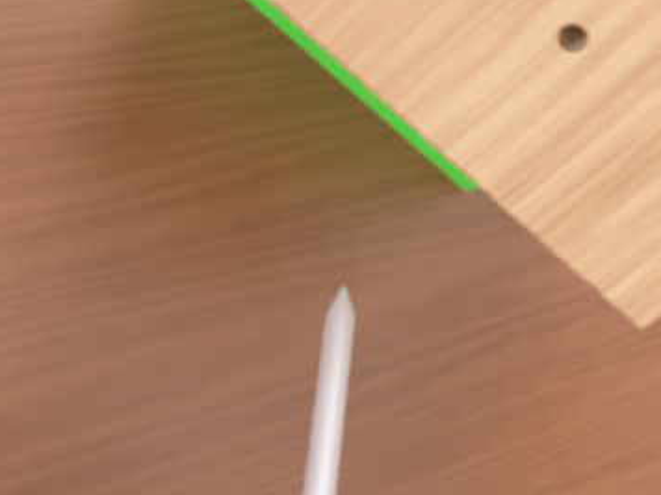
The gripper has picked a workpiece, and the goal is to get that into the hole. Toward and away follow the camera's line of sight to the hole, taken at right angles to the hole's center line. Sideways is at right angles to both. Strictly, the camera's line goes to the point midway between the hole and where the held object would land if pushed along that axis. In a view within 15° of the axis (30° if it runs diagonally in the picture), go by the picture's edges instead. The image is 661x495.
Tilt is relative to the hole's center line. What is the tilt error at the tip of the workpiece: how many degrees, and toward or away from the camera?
8° toward the camera
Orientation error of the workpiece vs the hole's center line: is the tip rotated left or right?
Left
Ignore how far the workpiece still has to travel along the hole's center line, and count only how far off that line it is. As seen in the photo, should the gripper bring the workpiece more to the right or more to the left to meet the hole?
It should bring it more to the right.
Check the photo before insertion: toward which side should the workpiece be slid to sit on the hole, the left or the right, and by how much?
The right, 15 mm
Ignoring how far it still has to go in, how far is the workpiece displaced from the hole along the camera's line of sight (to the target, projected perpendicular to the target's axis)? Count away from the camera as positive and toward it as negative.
+33 mm
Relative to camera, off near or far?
Far
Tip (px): (344, 287)
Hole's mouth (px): (572, 40)
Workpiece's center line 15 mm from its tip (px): (330, 395)
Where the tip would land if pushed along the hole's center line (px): (360, 248)
